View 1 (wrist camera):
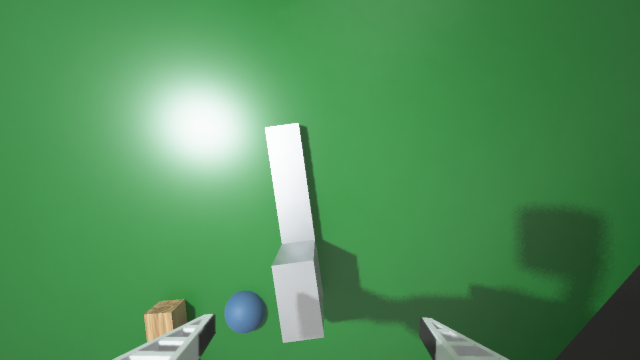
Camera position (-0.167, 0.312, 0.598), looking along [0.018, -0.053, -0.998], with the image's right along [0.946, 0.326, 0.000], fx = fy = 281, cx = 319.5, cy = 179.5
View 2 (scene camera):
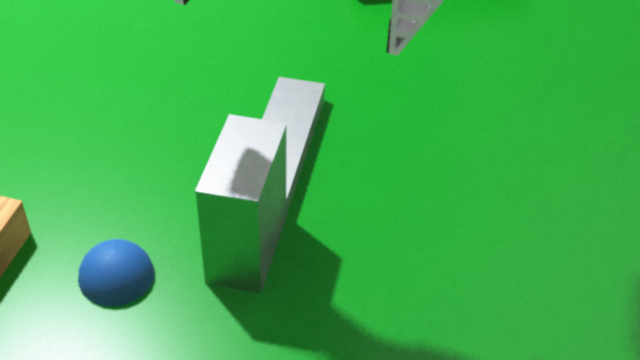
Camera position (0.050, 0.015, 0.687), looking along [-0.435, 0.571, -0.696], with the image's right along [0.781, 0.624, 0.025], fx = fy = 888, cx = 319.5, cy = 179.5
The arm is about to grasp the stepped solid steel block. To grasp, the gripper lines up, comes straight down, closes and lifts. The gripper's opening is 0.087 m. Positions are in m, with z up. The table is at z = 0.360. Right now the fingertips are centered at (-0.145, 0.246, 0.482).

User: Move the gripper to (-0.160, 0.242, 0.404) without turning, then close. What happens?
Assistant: It's held firmly, and lifts cleanly.

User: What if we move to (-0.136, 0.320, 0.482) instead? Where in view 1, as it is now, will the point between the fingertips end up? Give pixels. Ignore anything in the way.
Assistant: (397, 170)

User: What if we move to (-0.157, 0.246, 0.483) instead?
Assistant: (292, 318)

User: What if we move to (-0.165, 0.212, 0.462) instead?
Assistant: (258, 352)

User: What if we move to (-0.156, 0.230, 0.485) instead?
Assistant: (281, 358)
